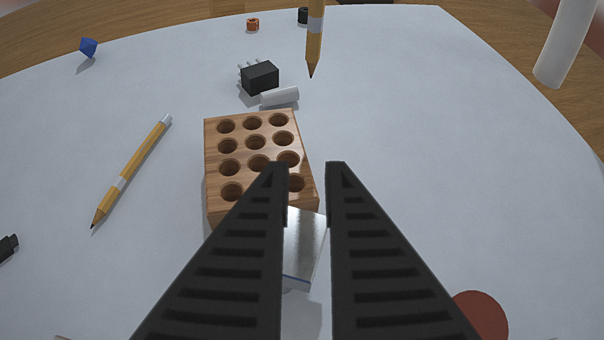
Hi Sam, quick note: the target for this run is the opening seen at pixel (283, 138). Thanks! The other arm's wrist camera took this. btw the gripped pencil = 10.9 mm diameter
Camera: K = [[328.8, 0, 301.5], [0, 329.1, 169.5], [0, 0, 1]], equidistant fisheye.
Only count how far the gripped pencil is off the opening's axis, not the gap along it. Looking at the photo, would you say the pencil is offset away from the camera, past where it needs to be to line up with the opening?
Yes

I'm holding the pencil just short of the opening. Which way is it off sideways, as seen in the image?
Right.

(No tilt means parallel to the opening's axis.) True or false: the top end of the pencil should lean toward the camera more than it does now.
False
